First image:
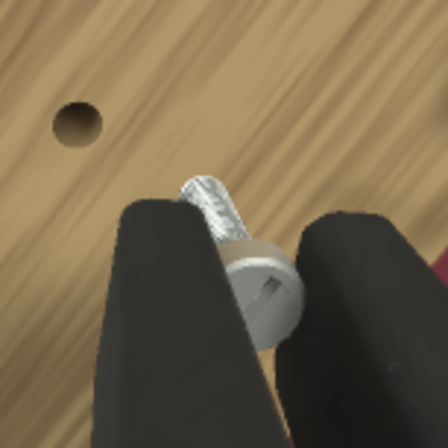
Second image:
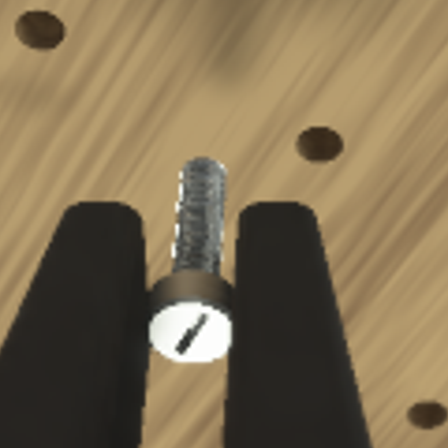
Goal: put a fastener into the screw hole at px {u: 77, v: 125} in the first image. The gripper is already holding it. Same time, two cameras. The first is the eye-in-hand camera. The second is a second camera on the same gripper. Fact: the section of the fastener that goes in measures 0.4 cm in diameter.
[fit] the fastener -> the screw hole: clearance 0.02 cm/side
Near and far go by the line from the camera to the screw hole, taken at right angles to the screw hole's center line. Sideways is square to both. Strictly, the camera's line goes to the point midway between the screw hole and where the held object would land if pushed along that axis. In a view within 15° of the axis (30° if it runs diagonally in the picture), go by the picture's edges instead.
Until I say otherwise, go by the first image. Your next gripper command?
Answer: Move the fastener 7.5 mm left and 7.0 mm toward the camera. Then guide it straight in.
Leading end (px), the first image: (202, 196)
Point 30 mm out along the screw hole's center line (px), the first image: (130, 289)
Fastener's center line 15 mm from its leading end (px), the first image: (242, 280)
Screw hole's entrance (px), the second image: (319, 144)
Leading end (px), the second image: (204, 172)
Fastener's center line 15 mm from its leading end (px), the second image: (194, 296)
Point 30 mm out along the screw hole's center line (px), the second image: (316, 395)
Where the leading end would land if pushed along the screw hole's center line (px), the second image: (207, 120)
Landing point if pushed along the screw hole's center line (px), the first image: (187, 163)
